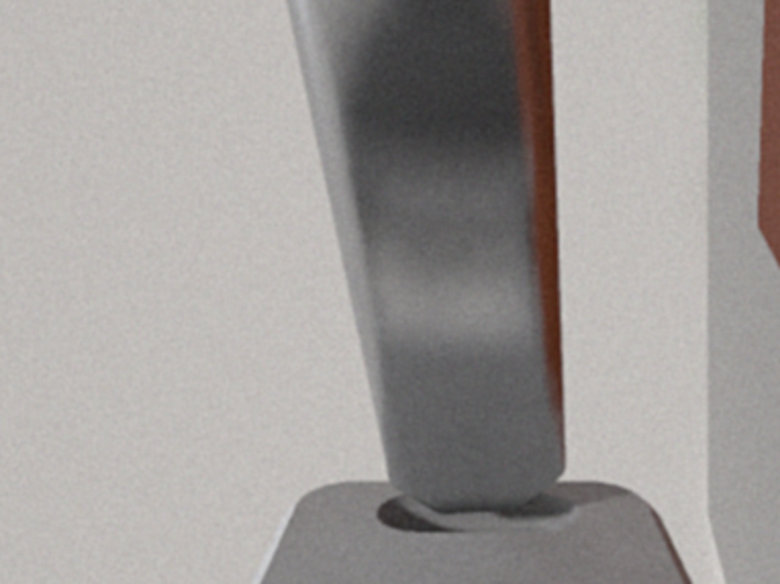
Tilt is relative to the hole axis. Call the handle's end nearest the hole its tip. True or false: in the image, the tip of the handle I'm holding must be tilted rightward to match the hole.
False
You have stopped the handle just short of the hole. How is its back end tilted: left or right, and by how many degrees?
Left, 5°
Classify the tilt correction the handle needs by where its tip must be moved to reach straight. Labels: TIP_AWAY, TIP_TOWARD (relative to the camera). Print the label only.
TIP_TOWARD
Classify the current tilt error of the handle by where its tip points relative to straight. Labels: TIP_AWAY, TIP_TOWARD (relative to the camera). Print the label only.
TIP_AWAY
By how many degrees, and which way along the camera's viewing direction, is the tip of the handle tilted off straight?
25° away from the camera
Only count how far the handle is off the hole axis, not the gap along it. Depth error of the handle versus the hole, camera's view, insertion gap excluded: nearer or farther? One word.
nearer
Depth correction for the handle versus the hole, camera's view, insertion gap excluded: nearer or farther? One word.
farther
